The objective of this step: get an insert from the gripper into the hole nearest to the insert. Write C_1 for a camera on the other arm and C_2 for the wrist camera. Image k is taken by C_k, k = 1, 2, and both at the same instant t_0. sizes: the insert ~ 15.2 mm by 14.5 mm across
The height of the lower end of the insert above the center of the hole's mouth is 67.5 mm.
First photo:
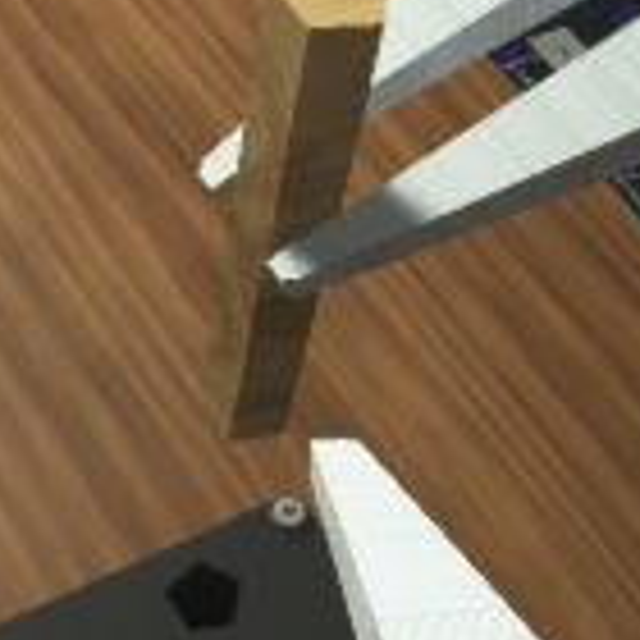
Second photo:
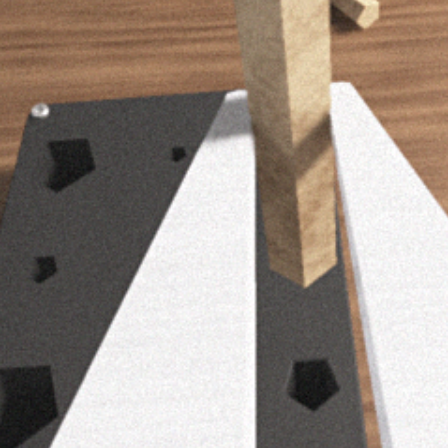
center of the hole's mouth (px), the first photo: (206, 597)
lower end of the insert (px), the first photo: (246, 405)
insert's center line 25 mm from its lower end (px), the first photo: (267, 311)
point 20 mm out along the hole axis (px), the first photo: (217, 549)
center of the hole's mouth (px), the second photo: (310, 382)
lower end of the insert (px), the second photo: (302, 256)
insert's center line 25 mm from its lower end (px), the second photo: (297, 192)
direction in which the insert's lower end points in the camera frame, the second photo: [0.07, 0.73, 0.68]
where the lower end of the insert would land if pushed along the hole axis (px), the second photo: (311, 382)
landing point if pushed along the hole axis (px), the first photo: (206, 597)
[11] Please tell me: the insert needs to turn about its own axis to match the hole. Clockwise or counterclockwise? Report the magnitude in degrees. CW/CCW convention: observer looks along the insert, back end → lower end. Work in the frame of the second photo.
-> 0°
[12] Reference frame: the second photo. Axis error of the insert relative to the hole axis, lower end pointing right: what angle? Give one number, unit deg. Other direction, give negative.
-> 0
